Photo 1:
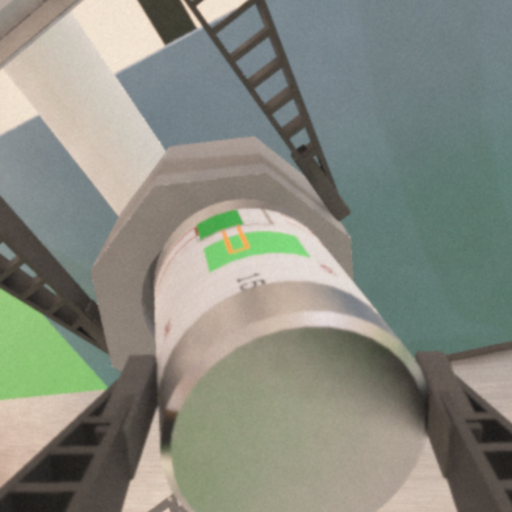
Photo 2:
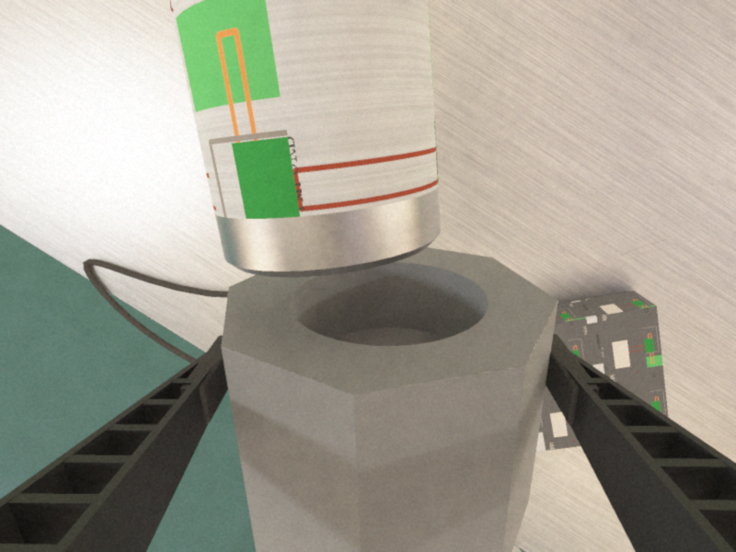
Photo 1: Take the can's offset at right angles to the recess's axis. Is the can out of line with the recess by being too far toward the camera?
Yes
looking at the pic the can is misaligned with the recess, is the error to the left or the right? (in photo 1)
to the right
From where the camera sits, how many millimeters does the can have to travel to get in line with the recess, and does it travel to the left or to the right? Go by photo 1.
7 mm, to the left
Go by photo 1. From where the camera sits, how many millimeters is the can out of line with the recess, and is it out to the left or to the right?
7 mm, to the right
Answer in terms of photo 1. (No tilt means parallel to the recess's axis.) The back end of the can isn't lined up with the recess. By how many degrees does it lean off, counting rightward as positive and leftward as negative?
+6°
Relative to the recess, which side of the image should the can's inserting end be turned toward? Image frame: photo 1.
Right
